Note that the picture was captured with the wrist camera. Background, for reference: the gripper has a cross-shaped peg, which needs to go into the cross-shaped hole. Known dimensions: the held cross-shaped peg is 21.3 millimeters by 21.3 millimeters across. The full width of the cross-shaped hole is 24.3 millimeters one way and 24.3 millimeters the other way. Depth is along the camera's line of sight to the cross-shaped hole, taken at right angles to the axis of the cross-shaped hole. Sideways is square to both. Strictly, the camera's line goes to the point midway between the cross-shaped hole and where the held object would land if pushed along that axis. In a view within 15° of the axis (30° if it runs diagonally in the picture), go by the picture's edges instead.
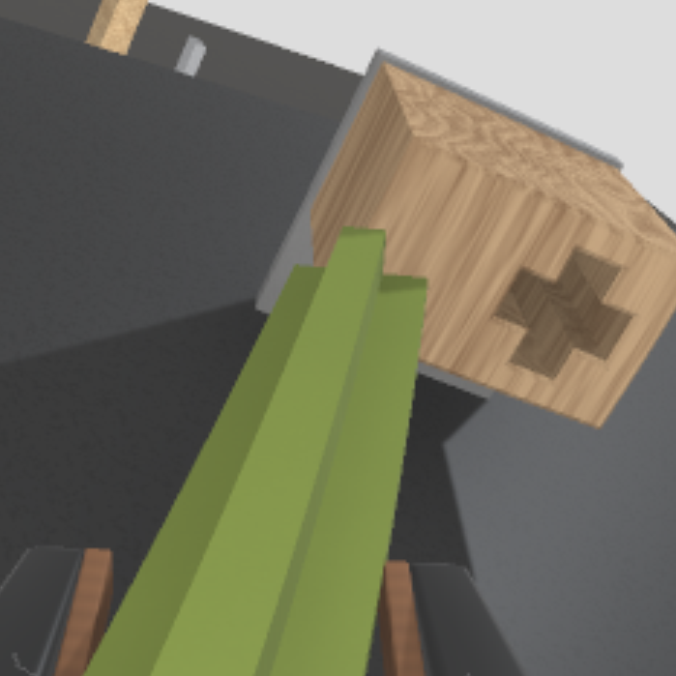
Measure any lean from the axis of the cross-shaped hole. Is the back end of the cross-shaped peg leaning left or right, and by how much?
Left, 8.1°

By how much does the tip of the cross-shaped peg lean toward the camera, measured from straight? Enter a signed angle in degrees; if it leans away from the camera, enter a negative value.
-7.7°

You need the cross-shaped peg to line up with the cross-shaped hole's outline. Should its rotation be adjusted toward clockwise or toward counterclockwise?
It should be adjusted toward clockwise.

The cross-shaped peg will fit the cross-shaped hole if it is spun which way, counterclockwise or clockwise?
clockwise

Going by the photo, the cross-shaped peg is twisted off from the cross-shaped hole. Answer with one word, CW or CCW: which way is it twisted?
CCW

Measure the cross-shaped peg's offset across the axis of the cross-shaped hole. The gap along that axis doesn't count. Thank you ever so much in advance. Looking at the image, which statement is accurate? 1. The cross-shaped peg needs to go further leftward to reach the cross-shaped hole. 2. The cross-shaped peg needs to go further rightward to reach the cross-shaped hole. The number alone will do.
2

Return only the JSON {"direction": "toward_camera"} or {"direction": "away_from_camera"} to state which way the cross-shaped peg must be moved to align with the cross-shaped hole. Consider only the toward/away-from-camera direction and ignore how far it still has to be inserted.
{"direction": "away_from_camera"}

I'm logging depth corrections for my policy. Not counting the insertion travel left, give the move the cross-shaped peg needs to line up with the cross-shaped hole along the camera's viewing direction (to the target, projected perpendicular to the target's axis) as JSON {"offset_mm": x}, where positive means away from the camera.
{"offset_mm": 25.6}

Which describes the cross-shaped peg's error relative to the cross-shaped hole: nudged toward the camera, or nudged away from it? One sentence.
It's nudged toward the camera.
